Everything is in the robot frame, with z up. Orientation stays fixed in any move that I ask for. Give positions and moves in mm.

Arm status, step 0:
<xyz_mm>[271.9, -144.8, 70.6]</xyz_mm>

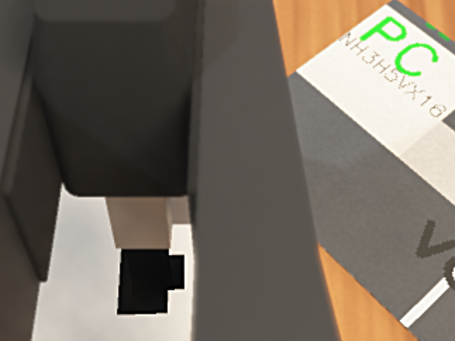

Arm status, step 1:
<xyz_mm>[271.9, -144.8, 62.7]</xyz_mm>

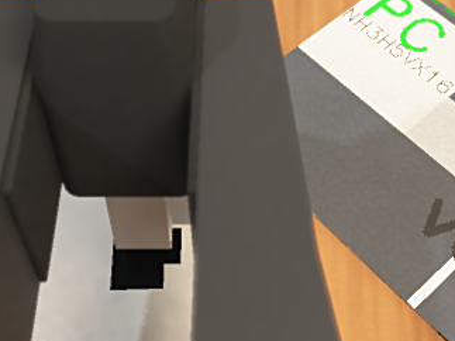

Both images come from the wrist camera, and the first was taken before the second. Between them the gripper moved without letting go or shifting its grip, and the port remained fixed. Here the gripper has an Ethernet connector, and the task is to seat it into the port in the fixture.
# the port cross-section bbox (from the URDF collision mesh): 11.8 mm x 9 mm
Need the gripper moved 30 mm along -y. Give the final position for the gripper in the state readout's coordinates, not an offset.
[271.9, -174.8, 62.7]
